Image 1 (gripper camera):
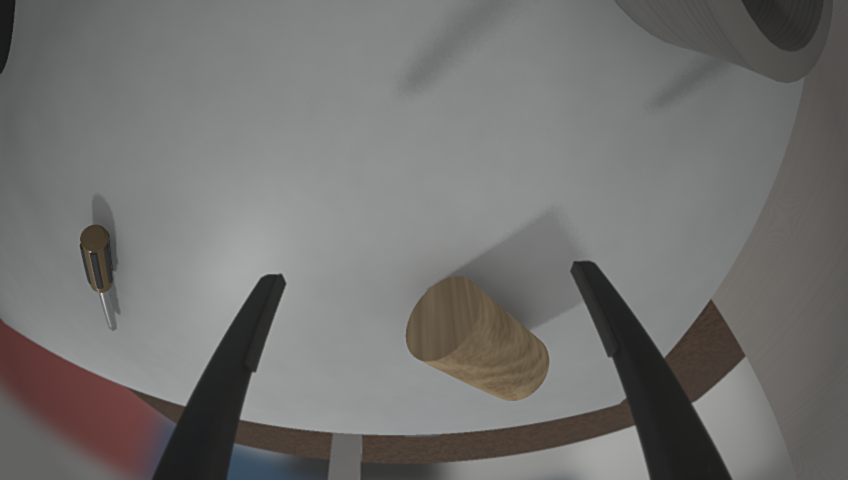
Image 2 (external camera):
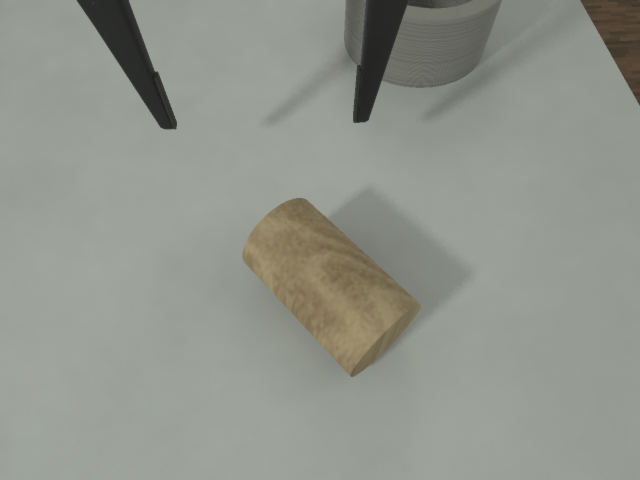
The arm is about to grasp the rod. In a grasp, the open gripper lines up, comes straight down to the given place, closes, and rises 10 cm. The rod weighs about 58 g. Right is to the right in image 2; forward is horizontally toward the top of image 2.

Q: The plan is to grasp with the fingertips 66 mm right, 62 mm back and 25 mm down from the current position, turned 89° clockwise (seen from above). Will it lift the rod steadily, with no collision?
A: No.
